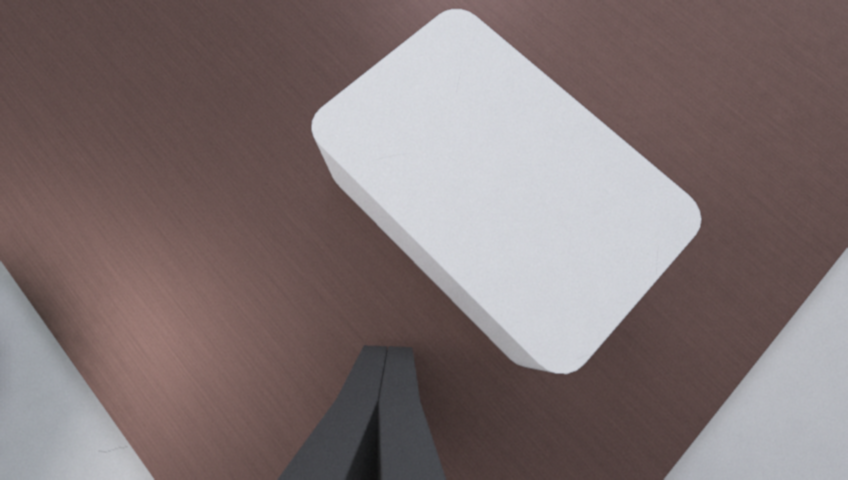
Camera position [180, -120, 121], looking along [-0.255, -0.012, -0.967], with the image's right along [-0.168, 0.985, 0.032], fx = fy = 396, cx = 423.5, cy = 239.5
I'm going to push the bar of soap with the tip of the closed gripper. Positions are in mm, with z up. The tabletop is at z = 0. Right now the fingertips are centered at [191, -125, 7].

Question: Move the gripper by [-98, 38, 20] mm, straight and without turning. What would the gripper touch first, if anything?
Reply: The bar of soap
